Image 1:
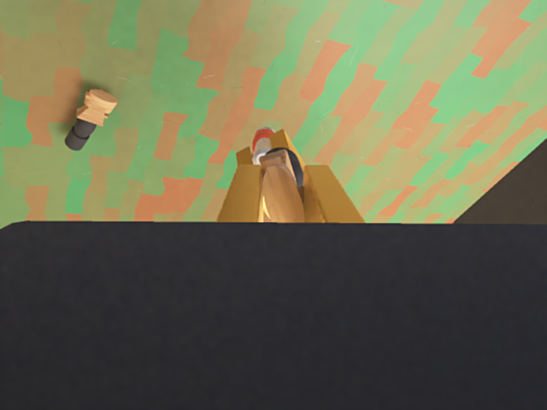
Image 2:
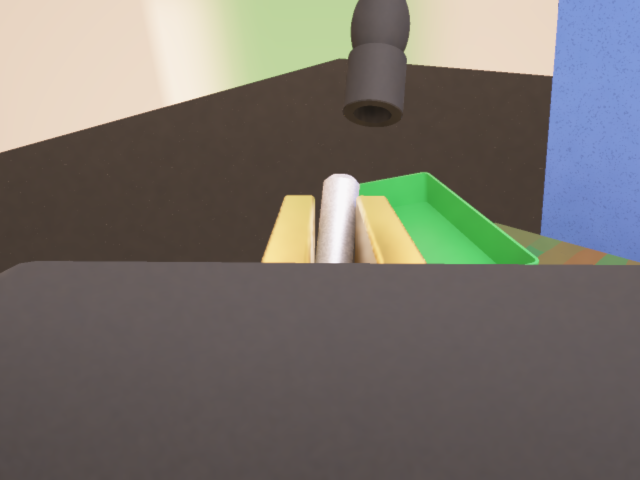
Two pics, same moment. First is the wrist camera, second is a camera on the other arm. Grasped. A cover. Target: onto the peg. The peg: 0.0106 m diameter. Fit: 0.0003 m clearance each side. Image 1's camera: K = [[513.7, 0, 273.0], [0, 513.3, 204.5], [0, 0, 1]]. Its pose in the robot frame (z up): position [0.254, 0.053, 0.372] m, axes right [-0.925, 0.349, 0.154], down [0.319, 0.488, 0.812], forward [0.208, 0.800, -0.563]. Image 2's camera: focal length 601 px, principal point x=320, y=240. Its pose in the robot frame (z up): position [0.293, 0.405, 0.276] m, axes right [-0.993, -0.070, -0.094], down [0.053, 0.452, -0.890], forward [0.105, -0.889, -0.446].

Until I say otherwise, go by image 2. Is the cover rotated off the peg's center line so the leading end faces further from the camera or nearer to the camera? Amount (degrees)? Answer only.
0 degrees
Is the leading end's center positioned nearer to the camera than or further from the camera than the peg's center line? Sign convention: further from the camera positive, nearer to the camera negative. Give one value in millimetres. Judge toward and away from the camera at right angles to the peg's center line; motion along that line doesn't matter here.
-3.6
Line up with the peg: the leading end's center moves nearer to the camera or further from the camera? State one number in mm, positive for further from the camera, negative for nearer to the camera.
+3.6
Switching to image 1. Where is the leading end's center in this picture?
x=280, y=166
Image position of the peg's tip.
x=263, y=160
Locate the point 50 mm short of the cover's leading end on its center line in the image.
x=282, y=190
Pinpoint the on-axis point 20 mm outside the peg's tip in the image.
x=262, y=167
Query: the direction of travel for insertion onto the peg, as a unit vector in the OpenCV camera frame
[0.00, -0.24, 0.97]
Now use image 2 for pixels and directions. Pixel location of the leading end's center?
x=372, y=114
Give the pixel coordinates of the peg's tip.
x=342, y=178
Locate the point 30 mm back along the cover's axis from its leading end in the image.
x=380, y=25
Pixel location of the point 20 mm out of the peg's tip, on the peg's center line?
x=348, y=115
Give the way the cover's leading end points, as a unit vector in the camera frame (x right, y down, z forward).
[-0.10, 0.96, -0.24]
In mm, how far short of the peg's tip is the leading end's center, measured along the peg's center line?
19.3 mm
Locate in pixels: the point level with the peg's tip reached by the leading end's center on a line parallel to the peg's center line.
x=366, y=175
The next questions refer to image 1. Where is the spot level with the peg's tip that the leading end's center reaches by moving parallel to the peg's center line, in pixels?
x=279, y=160
